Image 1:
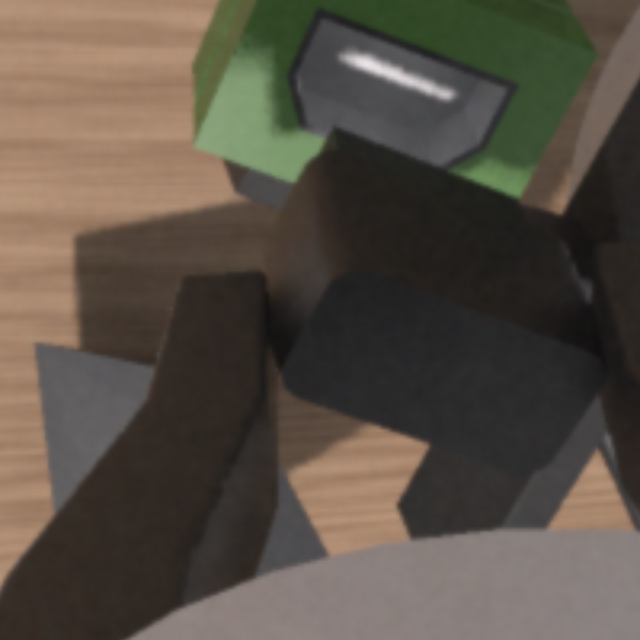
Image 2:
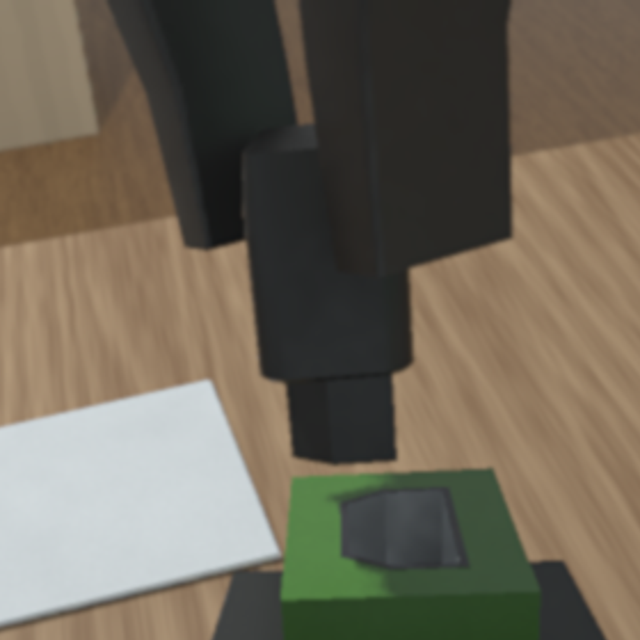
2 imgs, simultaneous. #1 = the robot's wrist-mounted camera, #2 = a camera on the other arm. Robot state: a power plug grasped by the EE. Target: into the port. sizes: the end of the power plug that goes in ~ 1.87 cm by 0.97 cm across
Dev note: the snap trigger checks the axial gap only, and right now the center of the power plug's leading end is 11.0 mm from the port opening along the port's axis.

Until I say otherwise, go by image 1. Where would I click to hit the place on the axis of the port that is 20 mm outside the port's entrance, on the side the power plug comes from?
(418, 193)

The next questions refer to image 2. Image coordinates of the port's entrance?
(399, 526)

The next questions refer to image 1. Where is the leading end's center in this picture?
(402, 203)

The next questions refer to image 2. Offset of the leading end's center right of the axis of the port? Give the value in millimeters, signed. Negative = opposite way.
-5

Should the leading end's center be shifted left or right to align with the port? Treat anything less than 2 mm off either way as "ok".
right

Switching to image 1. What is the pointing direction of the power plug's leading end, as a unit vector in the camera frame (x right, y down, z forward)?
[0.00, -0.53, 0.85]

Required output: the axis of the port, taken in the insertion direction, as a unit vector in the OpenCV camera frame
[0.00, -0.49, 0.87]

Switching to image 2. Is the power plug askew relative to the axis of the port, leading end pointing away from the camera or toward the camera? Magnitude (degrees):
away, 1 deg

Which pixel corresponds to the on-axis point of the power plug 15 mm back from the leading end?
(333, 277)

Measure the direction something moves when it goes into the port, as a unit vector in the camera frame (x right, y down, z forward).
[0.08, 0.91, 0.40]

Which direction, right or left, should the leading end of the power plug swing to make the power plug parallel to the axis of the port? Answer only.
left

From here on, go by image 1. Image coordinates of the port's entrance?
(392, 101)

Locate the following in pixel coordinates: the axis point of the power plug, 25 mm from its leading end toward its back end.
(439, 357)

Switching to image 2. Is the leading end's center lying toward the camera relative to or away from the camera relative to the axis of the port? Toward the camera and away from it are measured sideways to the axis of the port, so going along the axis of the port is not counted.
toward

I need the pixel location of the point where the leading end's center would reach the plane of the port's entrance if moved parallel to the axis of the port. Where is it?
(349, 535)

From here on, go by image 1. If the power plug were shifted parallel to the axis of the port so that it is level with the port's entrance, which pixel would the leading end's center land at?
(389, 153)

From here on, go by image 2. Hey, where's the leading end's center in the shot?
(345, 431)

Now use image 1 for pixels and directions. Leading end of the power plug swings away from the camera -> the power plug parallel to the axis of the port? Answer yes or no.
yes
